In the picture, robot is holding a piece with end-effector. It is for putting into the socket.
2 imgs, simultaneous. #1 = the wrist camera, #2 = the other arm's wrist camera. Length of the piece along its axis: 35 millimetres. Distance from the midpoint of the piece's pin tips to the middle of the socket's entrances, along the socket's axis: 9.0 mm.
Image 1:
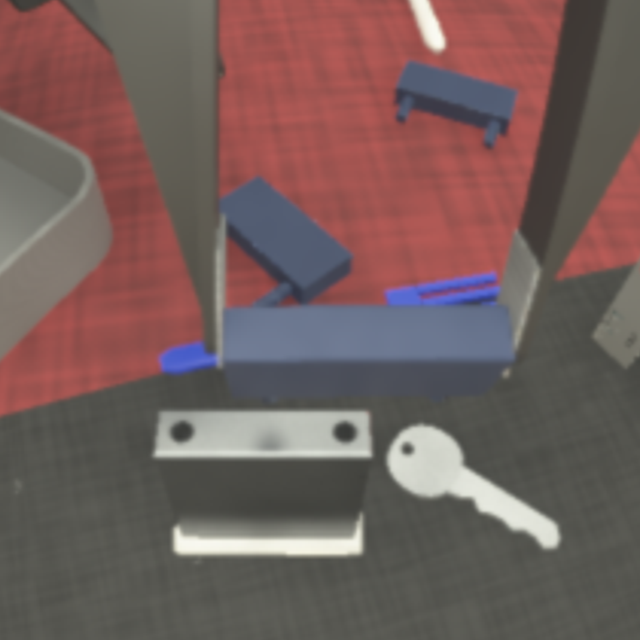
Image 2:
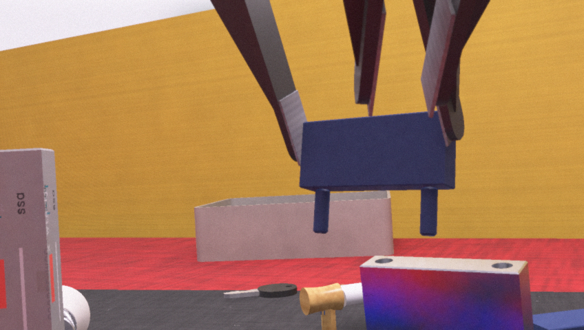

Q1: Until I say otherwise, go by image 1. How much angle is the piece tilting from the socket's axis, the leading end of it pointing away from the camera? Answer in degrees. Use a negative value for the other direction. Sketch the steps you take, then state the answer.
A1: If it were straight, the piece would be seen about 35° from end-on
It's seen about 17° from end-on
Its back end leans 35 - 17 = 18° toward the camera, so its leading end points away from the camera
So: 18
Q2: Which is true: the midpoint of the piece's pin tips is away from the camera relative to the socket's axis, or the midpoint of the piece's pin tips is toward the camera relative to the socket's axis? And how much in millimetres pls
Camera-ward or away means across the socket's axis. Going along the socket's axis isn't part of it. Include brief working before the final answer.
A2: Image 1: leading end at [353, 392], socket at [263, 432]
Image 2: leading end at [371, 234], socket at [439, 263]
Let g be the gap along the axis, d the offset away from image 1's camera, and s the offset to the right in image 1
s ≈ 18.3 mm
In image 1 it looks 6.8 mm out along the axis: 0.53 g + 0.84 d - 0.1 s = 6.8
In image 2 it looks 9.5 mm out along the axis: 0.96 g - 0.26 d + 0.11 s = 9.5
Solving: g = 9.0 mm, d = 4.6 mm
So: 4.6 mm away
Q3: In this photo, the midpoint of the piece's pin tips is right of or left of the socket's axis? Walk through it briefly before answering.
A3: Leading end at [353, 392], socket at [263, 432]
Gap along the axis ≈ 9.0 mm
Pushed straight in, it lands at [350, 417]
Its miss has a component of 86.5 px right
Scale that way ≈ 4.74 px/mm
Offset = 86.5 / 4.74 = 18.2 mm
So: Right
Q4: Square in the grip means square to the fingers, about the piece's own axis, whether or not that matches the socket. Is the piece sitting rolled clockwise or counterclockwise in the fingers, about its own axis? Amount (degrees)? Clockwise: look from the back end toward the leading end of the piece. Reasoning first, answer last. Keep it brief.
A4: Across its leading end, its midline runs from [257, 394] to [447, 391]
Square in the fingers, that would run from [257, 392] to [447, 393]
So it's rolled about 1° counterclockwise
So: 1 degree counterclockwise
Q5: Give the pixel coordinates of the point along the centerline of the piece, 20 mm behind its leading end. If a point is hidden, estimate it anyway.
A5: [362, 361]
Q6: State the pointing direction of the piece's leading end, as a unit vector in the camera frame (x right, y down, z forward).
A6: [0.07, 0.23, 0.97]
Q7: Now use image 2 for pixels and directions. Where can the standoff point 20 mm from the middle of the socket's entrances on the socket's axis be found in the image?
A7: [432, 193]
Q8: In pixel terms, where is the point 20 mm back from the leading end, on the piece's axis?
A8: [374, 167]
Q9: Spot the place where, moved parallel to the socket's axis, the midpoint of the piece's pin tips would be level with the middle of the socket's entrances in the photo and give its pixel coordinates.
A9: [374, 264]
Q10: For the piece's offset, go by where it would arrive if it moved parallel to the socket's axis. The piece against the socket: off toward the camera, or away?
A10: away
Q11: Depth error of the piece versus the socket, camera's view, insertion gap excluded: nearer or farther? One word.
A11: farther
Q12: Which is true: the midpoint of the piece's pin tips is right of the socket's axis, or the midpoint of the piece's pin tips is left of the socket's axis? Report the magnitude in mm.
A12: 18.4 mm left
